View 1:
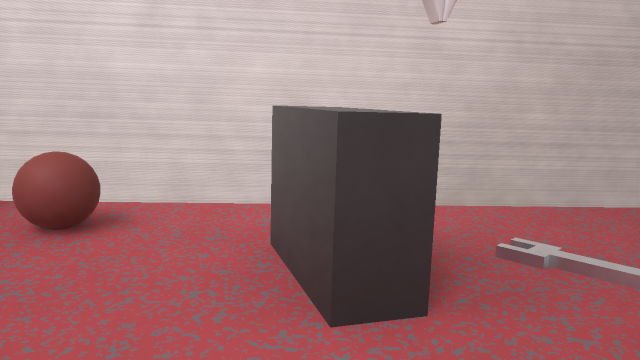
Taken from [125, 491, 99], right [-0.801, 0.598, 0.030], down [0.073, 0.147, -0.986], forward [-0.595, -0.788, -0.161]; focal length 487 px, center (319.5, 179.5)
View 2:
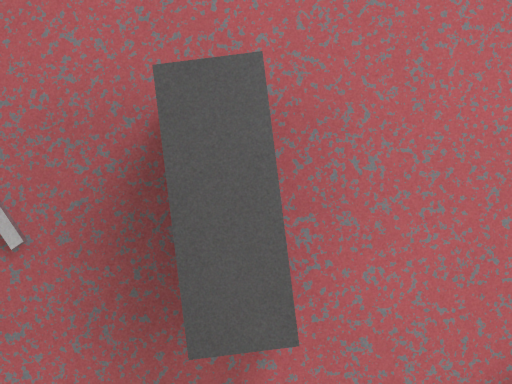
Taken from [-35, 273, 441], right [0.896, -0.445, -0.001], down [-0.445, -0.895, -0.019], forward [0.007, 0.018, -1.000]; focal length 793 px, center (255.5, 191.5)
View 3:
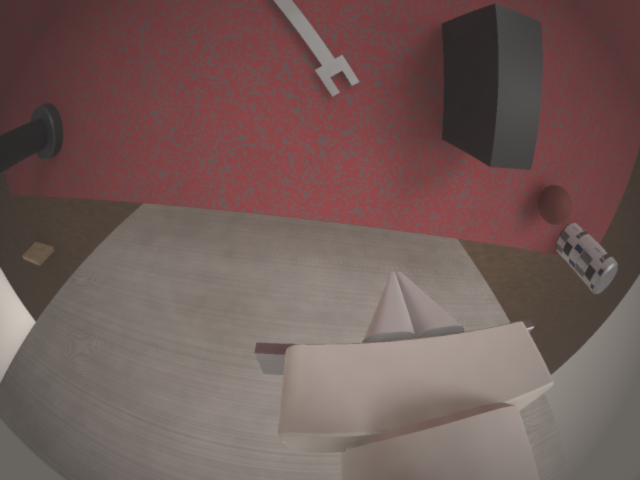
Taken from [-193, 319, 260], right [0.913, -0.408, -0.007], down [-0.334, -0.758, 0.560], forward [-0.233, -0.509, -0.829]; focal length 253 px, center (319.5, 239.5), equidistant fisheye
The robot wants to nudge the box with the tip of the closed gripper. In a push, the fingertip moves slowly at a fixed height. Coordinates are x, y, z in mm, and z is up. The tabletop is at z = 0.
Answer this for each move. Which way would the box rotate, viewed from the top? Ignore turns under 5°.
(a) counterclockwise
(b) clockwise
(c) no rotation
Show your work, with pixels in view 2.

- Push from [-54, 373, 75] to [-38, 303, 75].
Center of mass: [229, 205]
Path: [125, 31] to [223, 151]
Looking along the push, its line passes 14 mm left of the center of mass.
Pushing on the left turns it clockwise.
Answer: b
